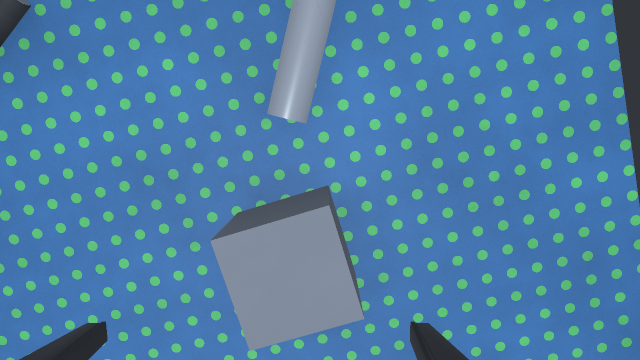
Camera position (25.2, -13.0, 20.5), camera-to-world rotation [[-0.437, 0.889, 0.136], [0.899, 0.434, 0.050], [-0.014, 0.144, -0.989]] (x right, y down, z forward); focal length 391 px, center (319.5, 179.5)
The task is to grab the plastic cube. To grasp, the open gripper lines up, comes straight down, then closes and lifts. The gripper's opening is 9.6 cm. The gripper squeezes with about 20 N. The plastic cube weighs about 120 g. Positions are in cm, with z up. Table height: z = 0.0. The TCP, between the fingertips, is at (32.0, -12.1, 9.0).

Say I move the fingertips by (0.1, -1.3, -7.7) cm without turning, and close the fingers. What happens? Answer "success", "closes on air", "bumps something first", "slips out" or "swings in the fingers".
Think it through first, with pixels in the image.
Open fingertips: (167, 242) and (355, 242)
Their height above the table: 1.3 cm
Way in: clear.
The fingers overlap it by 3.8 cm from their tips.
Width at the pads: 5.4 cm
Once gripped, the pads press on it about 15° from head-on.
Weight: about 120 g
Center of mass: (293, 259), 0.5 cm horizontally from the middle of where it's gripped
The pads can hold that.
Answer: success

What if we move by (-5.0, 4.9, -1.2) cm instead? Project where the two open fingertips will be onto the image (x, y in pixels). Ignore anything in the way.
(314, 248) and (601, 248)

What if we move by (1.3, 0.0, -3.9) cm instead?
(146, 308) and (375, 308)
